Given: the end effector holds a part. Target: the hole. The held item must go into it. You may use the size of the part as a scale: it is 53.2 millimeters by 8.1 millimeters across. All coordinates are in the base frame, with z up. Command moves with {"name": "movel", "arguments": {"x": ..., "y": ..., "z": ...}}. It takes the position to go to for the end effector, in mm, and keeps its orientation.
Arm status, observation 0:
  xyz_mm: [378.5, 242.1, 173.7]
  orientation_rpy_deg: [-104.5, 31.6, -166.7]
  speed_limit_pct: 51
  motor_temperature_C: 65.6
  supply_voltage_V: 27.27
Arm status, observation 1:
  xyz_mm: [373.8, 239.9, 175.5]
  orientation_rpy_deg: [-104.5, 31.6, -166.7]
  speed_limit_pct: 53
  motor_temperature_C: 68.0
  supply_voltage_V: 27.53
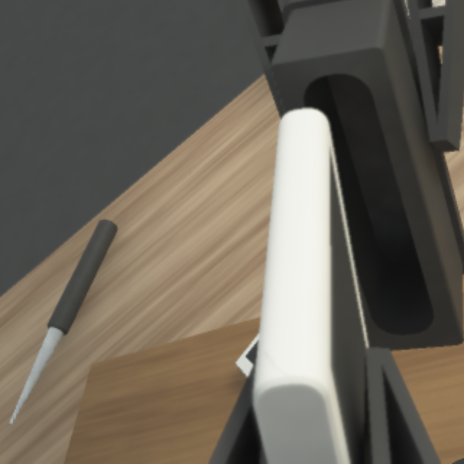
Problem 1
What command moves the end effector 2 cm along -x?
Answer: {"name": "movel", "arguments": {"x": 353.8, "y": 239.9, "z": 175.5}}
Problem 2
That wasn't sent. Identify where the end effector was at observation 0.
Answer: [378.5, 242.1, 173.7]
